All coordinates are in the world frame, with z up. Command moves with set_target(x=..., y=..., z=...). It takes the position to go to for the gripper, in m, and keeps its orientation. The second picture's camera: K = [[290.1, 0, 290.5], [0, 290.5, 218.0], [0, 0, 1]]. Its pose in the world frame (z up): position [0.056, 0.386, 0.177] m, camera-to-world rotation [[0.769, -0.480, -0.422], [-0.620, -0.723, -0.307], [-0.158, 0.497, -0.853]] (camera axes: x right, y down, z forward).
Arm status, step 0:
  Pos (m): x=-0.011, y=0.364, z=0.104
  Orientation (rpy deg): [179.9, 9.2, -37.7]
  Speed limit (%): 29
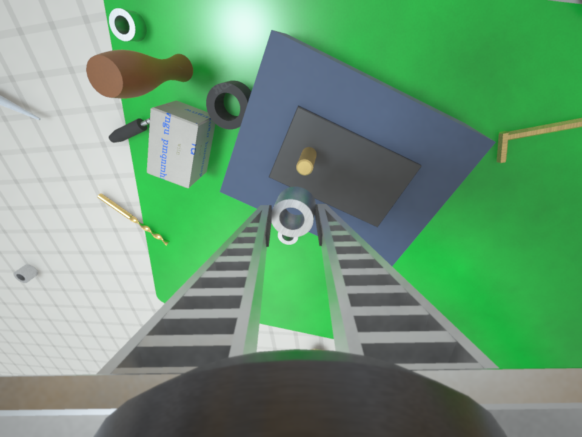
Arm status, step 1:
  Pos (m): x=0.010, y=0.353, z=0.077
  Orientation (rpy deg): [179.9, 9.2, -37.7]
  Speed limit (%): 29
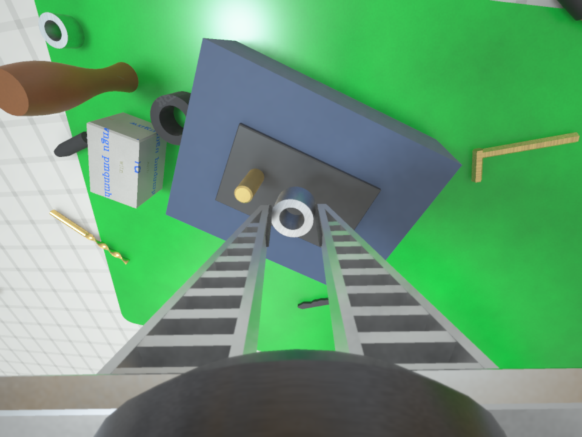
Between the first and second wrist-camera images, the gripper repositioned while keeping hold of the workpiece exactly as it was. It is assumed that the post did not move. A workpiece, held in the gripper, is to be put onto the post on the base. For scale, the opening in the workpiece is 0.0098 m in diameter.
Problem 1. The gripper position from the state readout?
x=0.010, y=0.353, z=0.077
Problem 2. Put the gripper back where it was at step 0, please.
set_target(x=-0.011, y=0.364, z=0.104)
